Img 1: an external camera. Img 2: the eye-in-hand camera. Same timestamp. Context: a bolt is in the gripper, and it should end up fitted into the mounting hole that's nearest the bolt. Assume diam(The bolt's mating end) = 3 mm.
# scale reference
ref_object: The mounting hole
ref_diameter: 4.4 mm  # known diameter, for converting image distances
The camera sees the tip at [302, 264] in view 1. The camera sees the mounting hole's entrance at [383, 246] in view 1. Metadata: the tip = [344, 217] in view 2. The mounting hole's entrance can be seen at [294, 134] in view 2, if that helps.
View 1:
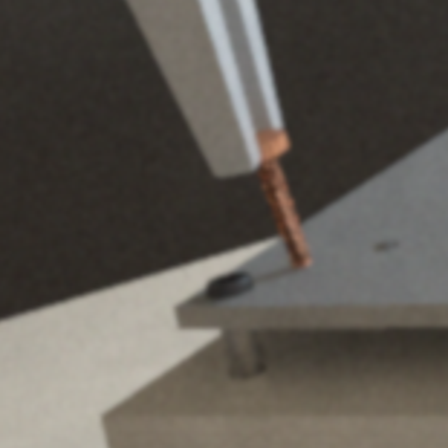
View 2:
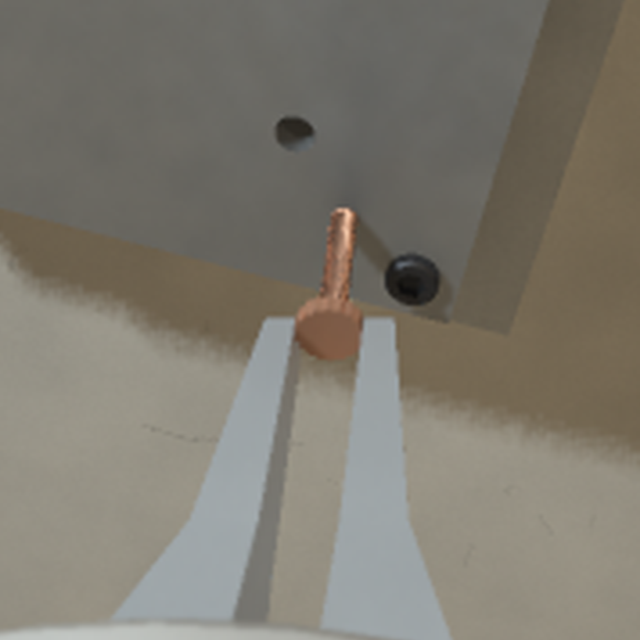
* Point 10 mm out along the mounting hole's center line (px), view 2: [275, 183]

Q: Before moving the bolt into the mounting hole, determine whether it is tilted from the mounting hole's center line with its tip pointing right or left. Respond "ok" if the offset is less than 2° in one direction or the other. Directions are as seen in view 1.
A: Right

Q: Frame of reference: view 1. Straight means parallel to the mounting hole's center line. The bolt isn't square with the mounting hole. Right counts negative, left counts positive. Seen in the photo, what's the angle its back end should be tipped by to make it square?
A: -7°
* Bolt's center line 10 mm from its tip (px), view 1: [279, 199]
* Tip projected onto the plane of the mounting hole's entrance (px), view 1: [302, 266]
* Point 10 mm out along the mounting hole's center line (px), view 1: [369, 179]

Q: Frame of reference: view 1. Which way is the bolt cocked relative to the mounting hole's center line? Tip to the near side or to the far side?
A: Far side

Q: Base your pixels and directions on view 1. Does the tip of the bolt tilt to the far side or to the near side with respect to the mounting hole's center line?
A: Far side
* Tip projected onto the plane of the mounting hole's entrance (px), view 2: [345, 216]
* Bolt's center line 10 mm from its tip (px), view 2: [336, 276]
